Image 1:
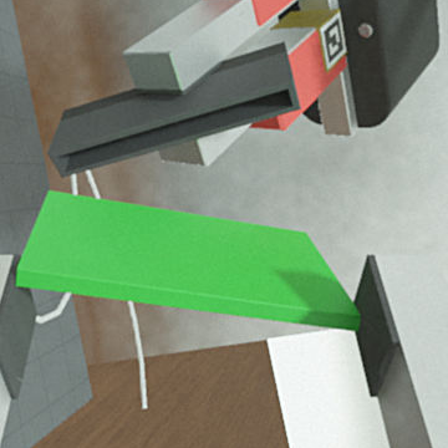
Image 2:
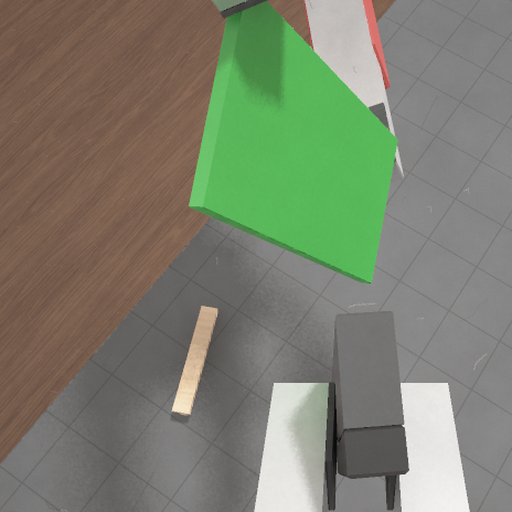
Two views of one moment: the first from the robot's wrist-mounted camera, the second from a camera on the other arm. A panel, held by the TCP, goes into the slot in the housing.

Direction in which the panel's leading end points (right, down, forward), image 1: [-0.10, -0.34, 0.94]
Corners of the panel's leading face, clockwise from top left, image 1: (49, 190), (305, 231), (302, 244), (47, 204)
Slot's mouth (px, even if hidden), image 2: (353, 357)
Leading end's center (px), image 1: (180, 218)
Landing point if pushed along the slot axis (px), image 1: (184, 162)

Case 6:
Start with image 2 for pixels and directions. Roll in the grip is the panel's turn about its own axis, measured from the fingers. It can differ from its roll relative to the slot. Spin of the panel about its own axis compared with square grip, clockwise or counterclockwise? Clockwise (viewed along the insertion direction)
Clockwise
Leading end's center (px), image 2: (300, 254)

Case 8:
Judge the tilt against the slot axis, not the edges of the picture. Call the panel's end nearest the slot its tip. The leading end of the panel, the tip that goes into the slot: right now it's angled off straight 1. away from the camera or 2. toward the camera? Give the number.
1

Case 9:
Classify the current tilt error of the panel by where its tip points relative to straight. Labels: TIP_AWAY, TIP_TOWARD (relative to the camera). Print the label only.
TIP_AWAY
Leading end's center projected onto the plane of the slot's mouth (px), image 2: (306, 360)
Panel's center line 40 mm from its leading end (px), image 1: (196, 301)

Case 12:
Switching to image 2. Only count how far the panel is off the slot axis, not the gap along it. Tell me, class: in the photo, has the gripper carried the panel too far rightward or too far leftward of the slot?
It has carried it too far leftward.
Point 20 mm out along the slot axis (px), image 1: (165, 177)

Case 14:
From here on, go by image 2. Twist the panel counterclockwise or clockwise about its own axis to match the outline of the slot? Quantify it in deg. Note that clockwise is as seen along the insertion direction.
Counterclockwise, 32°
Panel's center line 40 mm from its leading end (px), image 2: (333, 79)
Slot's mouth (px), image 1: (170, 132)

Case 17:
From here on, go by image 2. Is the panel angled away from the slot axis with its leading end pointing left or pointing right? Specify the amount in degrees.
Left, 15°

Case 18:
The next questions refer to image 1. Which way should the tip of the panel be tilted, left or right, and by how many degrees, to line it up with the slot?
Right, 5 degrees

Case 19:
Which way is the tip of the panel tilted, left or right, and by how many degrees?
Left, 5 degrees

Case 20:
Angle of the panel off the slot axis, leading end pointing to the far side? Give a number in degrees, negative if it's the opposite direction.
18
